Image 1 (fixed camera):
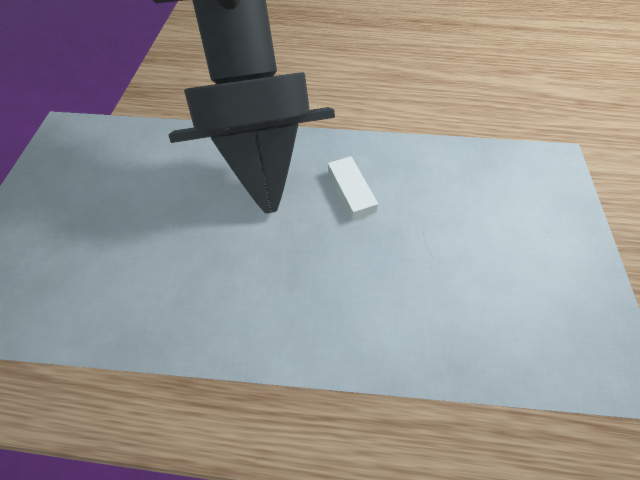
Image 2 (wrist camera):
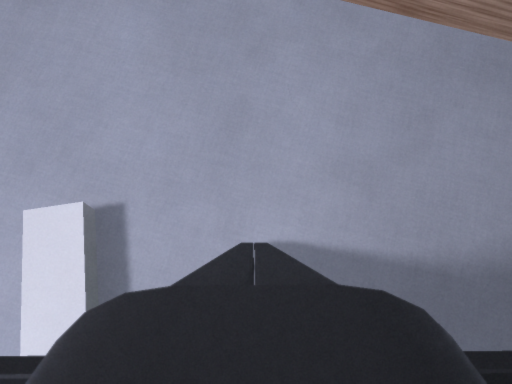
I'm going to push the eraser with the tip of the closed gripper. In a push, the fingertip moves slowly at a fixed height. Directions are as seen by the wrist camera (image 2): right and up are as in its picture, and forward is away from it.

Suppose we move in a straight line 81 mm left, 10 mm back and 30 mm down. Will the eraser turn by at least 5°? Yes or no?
Yes

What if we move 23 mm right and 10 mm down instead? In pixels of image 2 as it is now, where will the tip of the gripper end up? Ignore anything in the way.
(317, 281)
